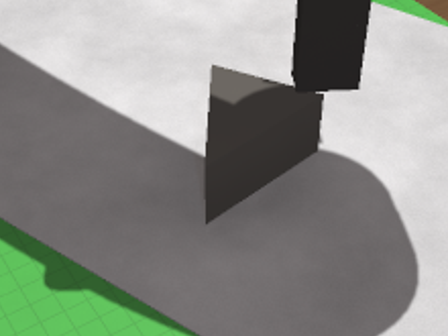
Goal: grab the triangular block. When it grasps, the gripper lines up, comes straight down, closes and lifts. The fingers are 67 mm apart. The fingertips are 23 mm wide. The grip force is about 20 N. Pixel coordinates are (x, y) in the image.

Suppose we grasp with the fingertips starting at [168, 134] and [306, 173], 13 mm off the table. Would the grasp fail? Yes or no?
No
